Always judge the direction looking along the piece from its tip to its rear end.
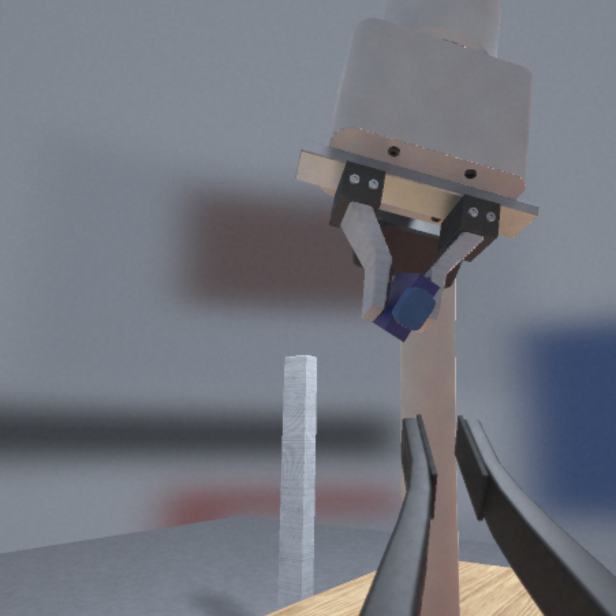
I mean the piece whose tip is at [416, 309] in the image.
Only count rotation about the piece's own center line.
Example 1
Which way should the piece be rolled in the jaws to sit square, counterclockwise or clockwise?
counterclockwise
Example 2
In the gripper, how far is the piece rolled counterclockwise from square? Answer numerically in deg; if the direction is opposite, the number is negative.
-19.7
